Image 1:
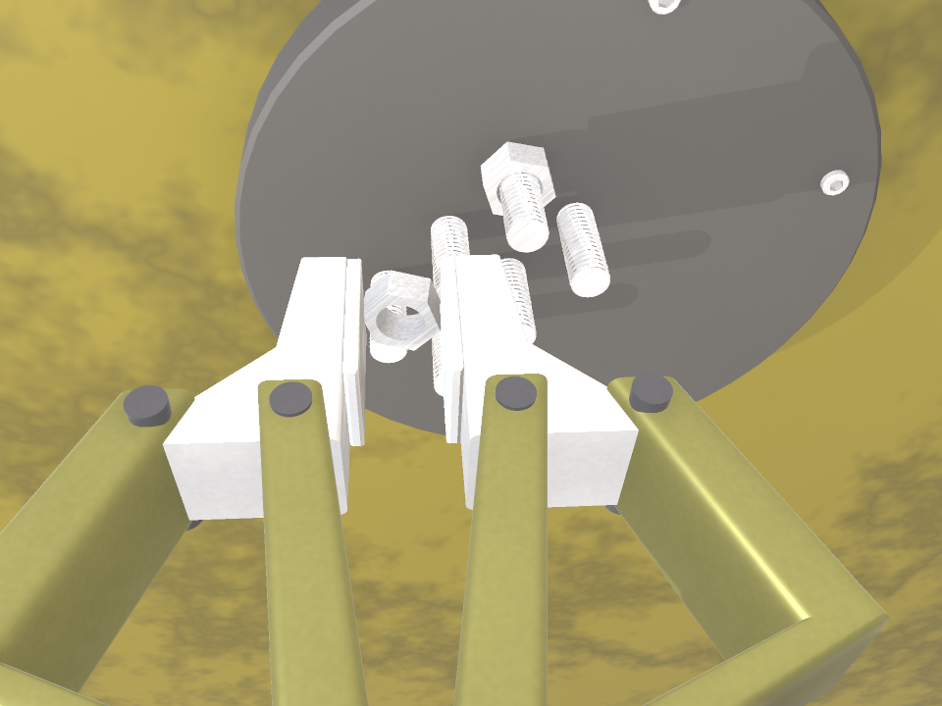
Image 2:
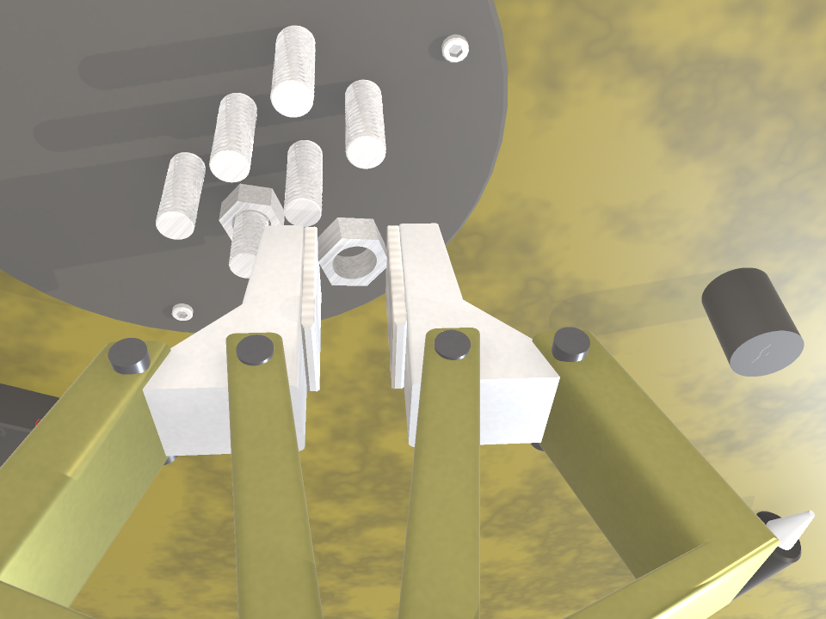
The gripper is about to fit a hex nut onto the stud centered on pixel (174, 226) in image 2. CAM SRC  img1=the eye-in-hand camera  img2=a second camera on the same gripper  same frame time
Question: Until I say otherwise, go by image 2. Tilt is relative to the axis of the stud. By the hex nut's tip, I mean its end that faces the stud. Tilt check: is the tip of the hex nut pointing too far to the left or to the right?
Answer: left
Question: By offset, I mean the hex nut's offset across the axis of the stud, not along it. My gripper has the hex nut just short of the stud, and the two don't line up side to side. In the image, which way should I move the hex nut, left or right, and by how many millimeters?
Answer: Left, 26.8 mm
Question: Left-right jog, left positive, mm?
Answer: 26.8 mm
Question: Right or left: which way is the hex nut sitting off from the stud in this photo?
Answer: right
